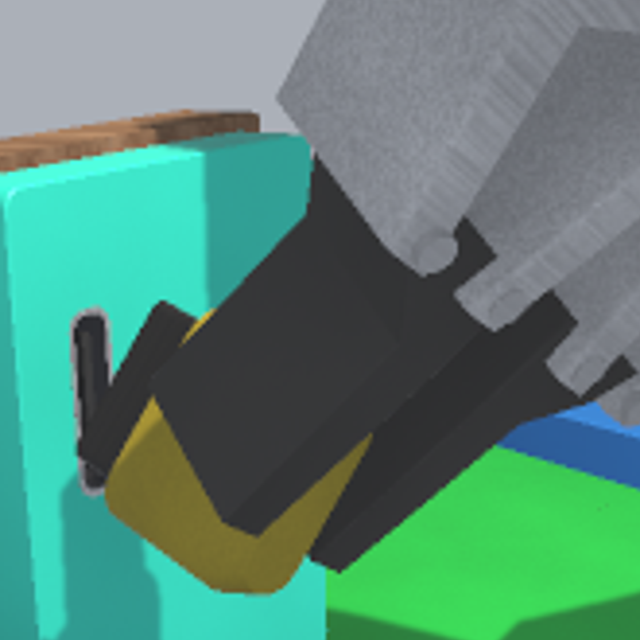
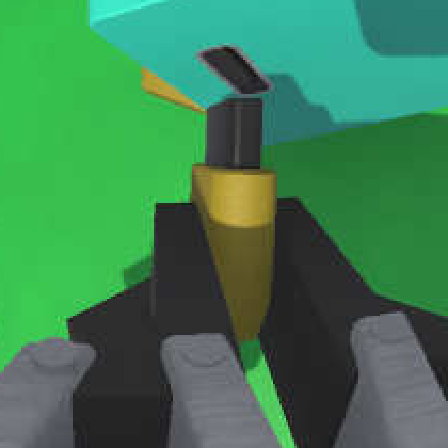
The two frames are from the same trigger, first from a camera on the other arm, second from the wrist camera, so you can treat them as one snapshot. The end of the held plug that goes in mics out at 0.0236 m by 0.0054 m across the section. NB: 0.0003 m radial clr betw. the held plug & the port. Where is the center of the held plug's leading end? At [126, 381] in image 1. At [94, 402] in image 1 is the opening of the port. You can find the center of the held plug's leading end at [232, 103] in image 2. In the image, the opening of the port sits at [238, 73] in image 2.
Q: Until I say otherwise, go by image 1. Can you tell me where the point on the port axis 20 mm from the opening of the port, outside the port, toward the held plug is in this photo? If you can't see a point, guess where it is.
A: [205, 424]
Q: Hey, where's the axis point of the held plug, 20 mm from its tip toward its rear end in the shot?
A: [218, 441]
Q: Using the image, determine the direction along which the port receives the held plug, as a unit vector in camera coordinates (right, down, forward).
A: [-0.74, -0.13, 0.66]
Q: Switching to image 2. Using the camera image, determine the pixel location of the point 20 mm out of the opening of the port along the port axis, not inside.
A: [249, 181]
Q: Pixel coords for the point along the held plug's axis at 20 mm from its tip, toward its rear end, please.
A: [227, 220]
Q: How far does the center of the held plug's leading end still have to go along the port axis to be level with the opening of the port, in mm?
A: 6.9 mm
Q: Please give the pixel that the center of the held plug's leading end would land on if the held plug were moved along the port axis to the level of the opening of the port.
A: [228, 66]
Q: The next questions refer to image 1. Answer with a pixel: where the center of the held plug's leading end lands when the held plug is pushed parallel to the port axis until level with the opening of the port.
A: [90, 375]
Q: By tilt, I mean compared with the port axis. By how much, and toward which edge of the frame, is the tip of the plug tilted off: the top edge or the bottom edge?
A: 15° toward the top edge
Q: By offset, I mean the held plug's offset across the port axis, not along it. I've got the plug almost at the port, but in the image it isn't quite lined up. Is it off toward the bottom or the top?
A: top
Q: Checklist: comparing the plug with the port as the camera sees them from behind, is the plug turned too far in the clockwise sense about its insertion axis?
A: Yes
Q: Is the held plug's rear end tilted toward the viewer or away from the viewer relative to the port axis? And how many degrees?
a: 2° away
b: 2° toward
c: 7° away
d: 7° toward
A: d
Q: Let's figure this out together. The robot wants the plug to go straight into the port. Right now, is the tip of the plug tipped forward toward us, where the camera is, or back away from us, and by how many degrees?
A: Back away from us, 7 degrees.
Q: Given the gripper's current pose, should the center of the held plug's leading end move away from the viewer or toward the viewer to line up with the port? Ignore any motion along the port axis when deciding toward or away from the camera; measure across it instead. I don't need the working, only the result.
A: away
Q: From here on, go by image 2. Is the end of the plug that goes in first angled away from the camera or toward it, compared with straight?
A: toward
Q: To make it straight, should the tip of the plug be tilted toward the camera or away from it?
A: The tip should be tilted 15° away from the camera.
